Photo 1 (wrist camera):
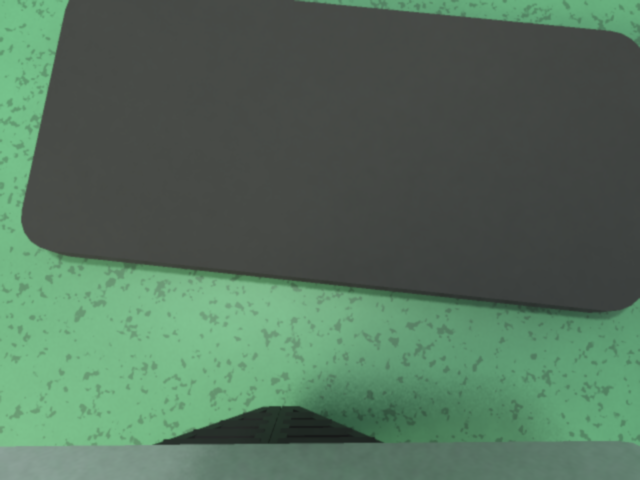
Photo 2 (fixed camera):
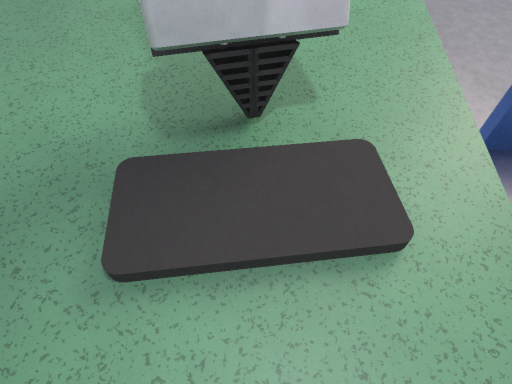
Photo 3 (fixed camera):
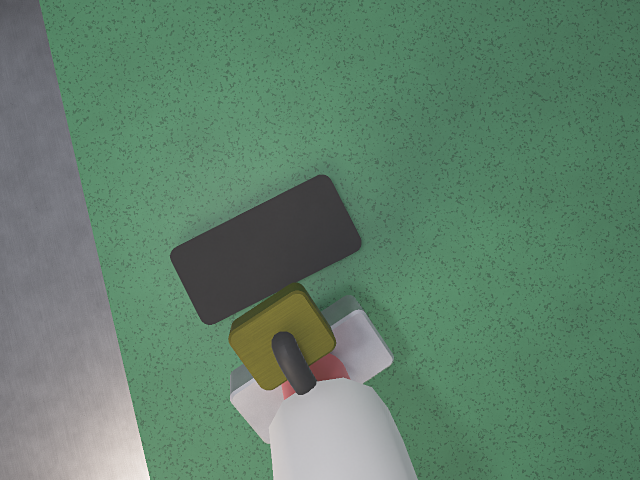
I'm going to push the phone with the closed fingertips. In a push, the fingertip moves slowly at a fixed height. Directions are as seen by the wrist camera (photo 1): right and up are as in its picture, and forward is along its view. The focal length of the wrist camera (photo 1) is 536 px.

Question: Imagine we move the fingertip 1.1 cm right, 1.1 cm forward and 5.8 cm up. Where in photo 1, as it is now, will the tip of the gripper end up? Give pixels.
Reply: (325, 203)

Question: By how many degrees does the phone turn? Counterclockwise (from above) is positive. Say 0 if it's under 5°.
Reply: 0

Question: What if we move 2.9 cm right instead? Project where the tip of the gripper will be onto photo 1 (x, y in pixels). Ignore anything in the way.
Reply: (400, 433)

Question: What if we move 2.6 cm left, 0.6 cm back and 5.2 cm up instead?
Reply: (171, 220)
